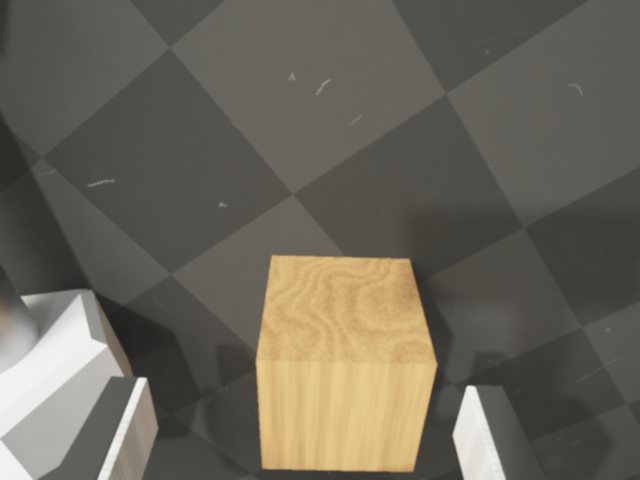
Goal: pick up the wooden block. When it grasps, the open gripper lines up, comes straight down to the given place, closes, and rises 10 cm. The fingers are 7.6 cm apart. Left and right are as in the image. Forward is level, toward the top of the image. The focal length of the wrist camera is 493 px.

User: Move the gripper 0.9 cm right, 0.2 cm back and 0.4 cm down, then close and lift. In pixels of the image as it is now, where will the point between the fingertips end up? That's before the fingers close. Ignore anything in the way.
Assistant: (343, 401)

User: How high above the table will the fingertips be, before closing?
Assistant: 3.9 cm

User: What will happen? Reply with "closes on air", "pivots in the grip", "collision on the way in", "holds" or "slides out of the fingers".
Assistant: holds
